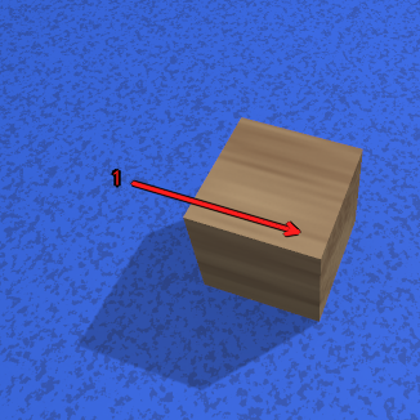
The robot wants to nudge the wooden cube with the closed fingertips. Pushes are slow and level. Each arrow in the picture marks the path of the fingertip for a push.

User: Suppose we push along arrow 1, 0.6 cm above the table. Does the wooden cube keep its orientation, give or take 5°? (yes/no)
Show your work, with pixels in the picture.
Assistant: The push goes from [133, 183] to [297, 231].
In the picture, it goes mostly right.
The center of mass is at [280, 219]. Projected to the push's height, it's at [282, 241].
The push's line passes above the center of mass.
Pushing right, above the center of mass, turns it clockwise.
Answer: no
